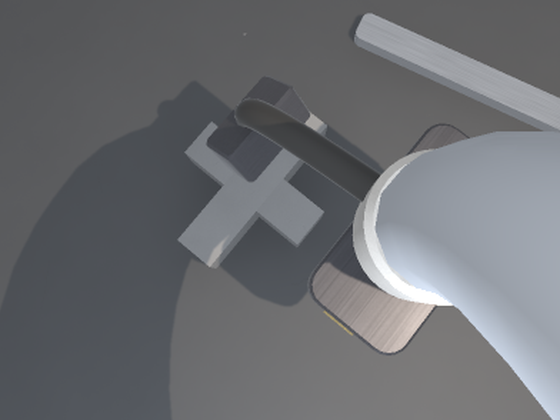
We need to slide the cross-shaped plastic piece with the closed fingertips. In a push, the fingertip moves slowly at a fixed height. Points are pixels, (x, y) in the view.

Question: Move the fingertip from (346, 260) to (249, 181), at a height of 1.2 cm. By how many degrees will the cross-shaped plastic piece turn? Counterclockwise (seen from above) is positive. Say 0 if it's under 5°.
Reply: 0
